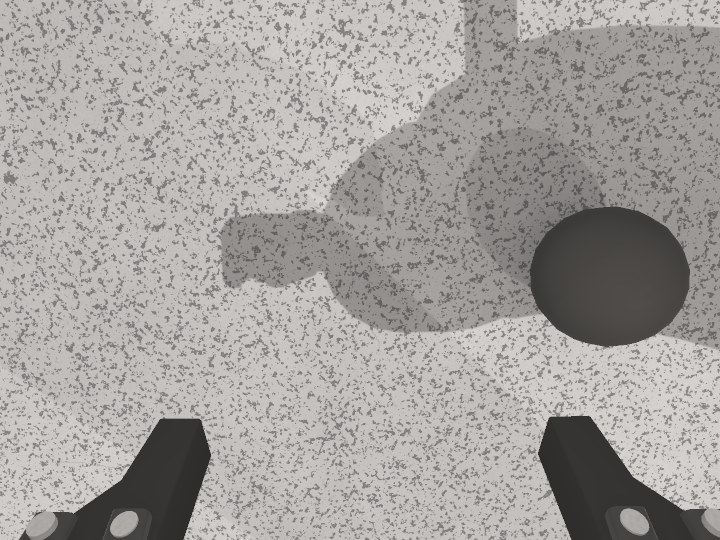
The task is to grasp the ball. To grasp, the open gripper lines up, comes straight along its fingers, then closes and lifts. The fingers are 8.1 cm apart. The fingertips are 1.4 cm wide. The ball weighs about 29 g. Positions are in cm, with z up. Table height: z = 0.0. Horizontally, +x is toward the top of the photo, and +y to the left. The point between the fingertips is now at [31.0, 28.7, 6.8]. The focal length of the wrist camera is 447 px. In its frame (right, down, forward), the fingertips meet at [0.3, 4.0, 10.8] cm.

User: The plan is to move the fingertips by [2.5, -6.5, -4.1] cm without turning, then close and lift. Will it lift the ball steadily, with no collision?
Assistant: Yes

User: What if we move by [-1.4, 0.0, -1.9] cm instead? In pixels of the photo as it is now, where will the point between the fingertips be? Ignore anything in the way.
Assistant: [372, 446]

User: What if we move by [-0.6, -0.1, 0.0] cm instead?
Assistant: [378, 458]

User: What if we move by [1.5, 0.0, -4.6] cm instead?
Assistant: [370, 320]
